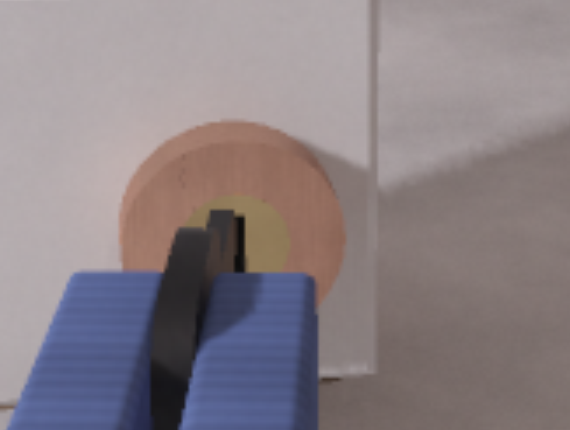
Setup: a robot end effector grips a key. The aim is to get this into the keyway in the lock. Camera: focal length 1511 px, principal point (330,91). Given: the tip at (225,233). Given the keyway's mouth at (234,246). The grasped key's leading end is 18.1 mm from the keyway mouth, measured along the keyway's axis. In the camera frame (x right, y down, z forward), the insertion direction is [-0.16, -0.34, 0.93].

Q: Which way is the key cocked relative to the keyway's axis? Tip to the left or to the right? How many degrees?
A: Right, 10 degrees

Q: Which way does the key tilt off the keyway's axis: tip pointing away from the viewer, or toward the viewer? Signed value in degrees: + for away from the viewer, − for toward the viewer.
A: 3

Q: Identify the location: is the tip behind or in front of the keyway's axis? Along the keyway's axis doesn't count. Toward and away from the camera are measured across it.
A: In front
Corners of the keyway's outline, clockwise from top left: (222,215), (244,214), (246,275), (224,277)
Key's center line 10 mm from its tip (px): (217,270)
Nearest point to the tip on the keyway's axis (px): (249,310)
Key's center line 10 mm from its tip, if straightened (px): (233,270)
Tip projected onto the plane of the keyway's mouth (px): (212,174)
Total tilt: 11 degrees
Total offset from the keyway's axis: 10.9 mm
